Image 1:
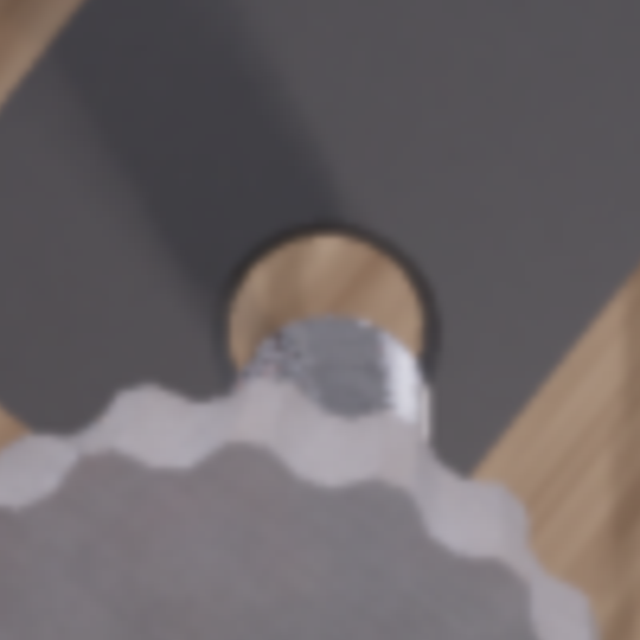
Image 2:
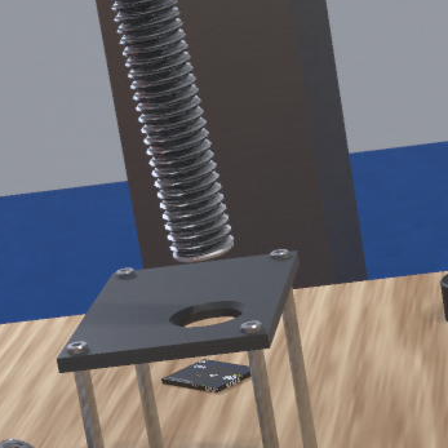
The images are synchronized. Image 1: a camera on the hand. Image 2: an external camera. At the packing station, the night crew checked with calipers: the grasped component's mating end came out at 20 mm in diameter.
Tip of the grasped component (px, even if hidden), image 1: (332, 408)
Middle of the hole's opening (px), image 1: (326, 335)
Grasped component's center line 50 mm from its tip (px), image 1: (297, 533)
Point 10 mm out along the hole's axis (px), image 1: (328, 351)
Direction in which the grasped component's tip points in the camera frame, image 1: [0.01, -0.10, 0.99]
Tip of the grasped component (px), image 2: (204, 251)
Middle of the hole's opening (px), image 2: (208, 313)
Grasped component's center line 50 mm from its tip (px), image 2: (167, 99)
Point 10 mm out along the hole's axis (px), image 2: (203, 283)
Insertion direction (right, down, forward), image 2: [0.13, 0.96, 0.24]
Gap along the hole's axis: 21.1 mm
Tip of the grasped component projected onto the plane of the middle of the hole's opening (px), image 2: (214, 315)
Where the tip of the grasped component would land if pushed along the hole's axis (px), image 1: (327, 370)
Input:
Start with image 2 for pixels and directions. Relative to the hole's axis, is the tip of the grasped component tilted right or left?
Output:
Right
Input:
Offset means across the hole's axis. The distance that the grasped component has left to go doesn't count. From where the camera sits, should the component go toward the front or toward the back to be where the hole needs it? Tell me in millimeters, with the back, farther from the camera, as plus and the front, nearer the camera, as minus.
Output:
+3.3 mm
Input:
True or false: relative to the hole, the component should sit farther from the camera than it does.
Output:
True
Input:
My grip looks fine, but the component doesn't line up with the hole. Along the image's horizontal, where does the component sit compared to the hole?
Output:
To the right of it.
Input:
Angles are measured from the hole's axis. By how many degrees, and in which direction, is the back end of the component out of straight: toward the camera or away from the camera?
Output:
3°, toward the camera
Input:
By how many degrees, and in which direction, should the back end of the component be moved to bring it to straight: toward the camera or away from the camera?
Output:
3°, away from the camera
